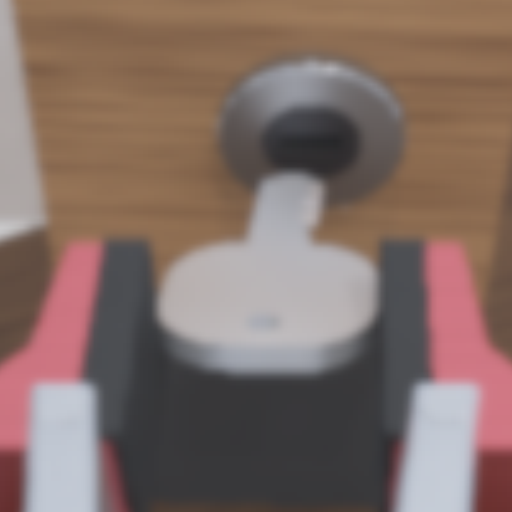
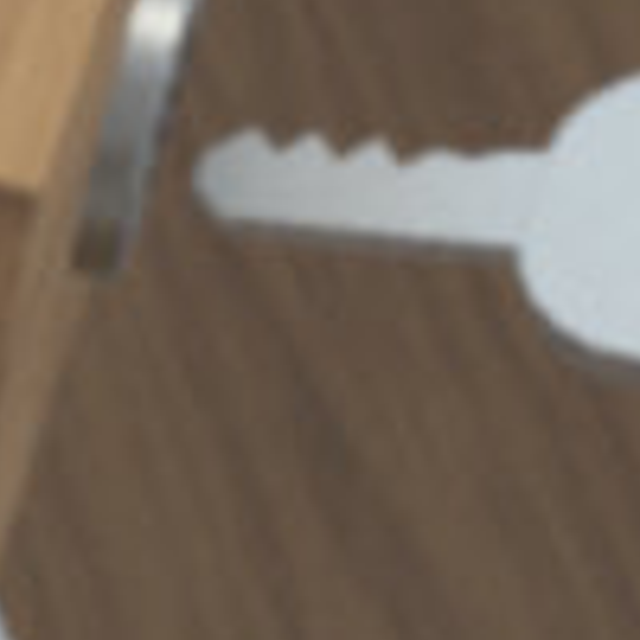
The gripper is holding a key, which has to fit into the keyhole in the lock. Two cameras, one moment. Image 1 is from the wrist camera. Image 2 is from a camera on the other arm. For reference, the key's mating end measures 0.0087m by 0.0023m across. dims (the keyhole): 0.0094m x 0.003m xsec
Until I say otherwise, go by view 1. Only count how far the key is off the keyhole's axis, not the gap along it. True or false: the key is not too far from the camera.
False

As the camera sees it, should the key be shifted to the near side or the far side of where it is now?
the near side

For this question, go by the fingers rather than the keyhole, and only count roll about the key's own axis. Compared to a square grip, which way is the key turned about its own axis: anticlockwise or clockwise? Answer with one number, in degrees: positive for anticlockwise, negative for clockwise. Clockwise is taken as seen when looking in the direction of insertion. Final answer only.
-0.4

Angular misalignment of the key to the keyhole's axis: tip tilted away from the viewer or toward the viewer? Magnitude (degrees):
18.2° away

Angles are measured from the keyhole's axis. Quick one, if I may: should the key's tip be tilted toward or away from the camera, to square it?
Toward
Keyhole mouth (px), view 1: (311, 143)
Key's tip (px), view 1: (294, 181)
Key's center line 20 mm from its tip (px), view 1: (282, 242)
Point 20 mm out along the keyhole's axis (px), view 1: (309, 238)
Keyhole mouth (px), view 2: (170, 101)
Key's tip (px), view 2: (201, 177)
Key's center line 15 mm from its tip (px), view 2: (410, 197)
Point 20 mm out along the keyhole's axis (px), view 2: (448, 174)
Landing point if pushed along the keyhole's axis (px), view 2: (152, 164)
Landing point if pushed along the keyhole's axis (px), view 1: (294, 165)

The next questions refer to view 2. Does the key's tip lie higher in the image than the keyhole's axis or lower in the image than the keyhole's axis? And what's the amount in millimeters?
5 mm lower
